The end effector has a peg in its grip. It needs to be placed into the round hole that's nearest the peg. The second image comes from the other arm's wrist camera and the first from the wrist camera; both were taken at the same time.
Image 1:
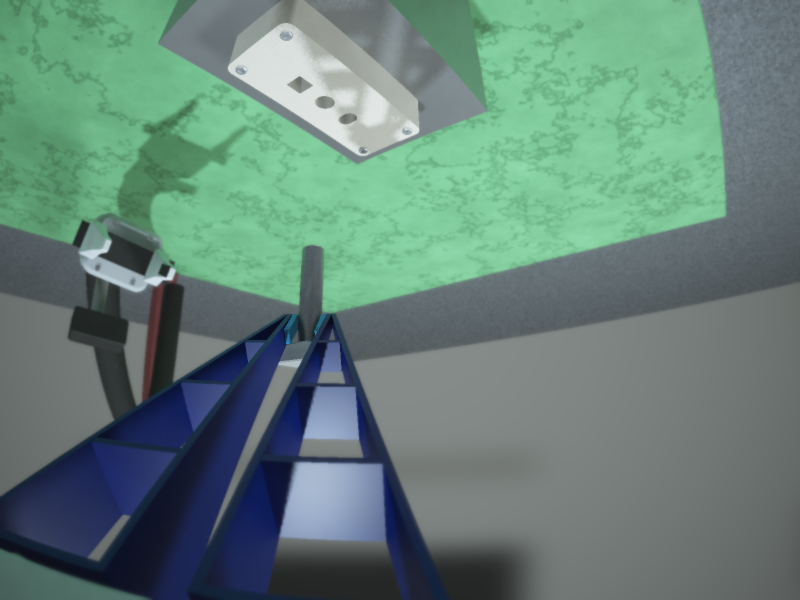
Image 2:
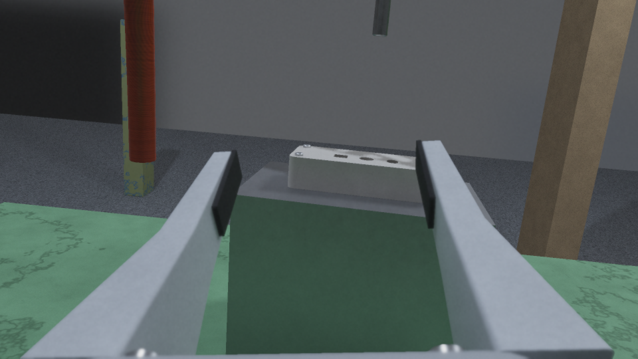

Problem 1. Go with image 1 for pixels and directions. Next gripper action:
It's lined up and straight, so guide it straight in.
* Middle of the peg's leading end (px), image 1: (313, 248)
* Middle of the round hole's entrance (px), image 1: (324, 102)
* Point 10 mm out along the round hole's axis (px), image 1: (323, 118)
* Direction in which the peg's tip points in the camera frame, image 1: [-0.01, -0.96, 0.27]
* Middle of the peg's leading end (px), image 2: (379, 36)
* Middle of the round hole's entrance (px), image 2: (366, 158)
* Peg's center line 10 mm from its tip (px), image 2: (381, 18)
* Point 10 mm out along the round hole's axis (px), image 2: (368, 143)
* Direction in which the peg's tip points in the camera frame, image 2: [-0.08, 0.96, 0.25]
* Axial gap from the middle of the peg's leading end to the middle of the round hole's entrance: 73.3 mm
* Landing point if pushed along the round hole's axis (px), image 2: (366, 158)
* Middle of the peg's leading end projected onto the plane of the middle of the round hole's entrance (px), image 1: (324, 102)
